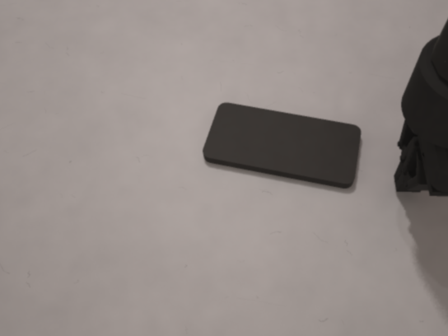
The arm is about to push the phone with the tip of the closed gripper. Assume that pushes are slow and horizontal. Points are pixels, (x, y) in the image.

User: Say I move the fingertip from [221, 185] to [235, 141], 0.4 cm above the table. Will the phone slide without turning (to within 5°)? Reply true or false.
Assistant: false
